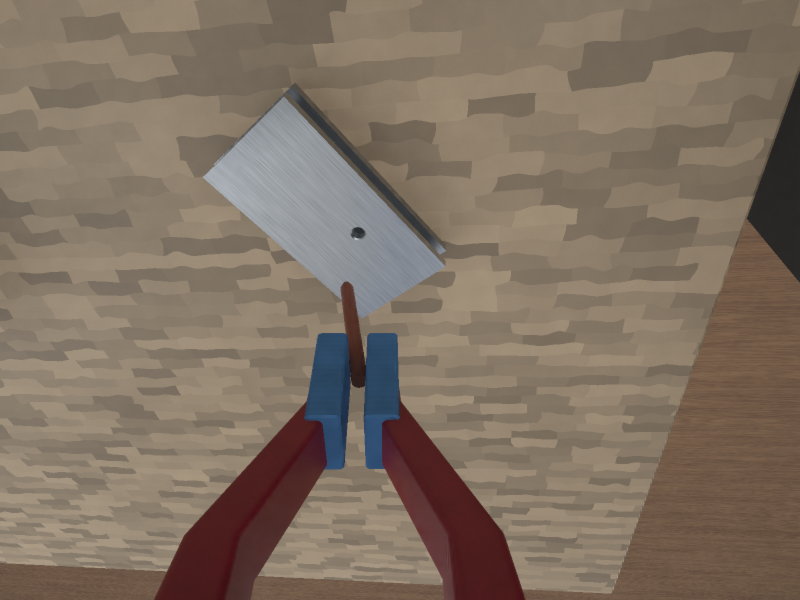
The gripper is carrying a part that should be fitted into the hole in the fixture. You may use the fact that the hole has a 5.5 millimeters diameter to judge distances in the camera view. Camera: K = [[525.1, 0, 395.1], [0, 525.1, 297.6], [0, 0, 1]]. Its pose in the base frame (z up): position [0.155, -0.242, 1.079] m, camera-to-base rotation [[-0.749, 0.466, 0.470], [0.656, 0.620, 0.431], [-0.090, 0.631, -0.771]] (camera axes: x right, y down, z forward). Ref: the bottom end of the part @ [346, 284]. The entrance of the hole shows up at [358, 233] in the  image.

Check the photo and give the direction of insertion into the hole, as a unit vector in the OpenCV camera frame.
[0.09, -0.63, 0.77]
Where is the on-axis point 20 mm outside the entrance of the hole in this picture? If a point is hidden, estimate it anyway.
[350, 261]
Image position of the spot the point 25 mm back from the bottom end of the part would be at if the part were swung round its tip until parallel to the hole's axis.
[333, 332]
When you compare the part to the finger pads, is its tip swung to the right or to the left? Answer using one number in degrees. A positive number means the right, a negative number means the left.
-8
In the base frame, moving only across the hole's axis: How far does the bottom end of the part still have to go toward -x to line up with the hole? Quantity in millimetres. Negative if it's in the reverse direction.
-4.8
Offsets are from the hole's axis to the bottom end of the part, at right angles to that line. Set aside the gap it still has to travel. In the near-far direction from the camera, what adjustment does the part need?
Move it farther from the camera.
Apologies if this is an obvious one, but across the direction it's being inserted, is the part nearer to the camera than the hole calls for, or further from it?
nearer
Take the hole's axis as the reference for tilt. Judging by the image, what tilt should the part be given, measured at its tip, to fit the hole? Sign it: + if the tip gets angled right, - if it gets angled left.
12°
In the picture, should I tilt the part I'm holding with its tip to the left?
No
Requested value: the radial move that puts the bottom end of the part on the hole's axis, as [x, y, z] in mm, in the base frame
[4.8, 2.4, 0.0]
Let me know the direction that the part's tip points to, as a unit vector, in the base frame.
[0.25, -0.08, -0.97]
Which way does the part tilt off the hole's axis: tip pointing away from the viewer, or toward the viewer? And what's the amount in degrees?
9° away
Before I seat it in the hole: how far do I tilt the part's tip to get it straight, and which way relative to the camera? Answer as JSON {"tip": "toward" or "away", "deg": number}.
{"tip": "toward", "deg": 9}
